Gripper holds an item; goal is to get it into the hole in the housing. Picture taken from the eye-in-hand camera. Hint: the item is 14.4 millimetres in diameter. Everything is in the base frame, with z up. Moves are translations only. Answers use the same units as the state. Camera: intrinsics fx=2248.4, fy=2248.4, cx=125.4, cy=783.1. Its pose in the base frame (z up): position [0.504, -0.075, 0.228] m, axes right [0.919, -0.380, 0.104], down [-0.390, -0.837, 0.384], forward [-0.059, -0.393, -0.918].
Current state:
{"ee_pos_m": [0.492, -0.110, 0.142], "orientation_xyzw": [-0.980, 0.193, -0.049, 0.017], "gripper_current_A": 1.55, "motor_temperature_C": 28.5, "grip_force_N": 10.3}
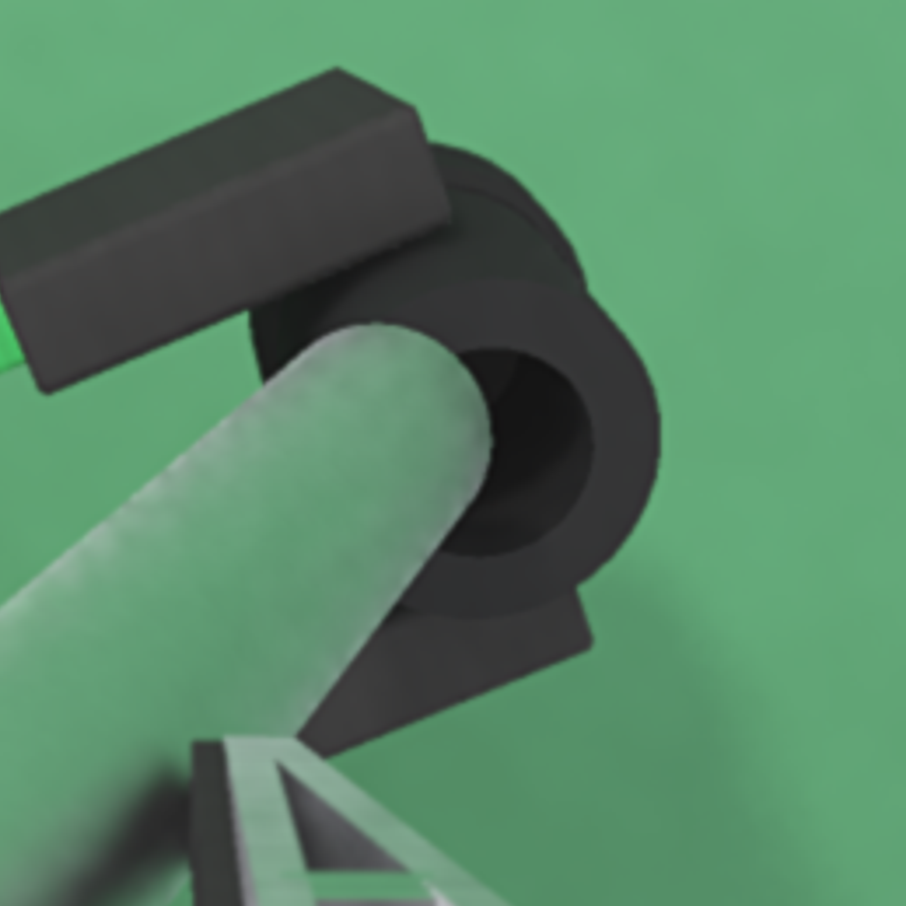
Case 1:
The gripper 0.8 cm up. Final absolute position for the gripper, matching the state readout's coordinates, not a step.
[0.492, -0.110, 0.150]
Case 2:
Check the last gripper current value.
1.55 A
